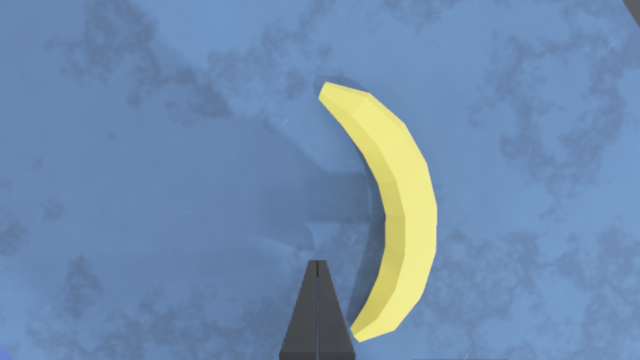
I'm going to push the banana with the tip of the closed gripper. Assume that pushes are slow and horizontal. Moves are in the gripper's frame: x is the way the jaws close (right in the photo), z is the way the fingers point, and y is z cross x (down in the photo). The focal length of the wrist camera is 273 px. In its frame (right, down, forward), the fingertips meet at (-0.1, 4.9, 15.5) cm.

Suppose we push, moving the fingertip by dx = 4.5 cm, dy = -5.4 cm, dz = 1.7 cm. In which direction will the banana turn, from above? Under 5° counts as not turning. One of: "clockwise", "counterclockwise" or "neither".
clockwise
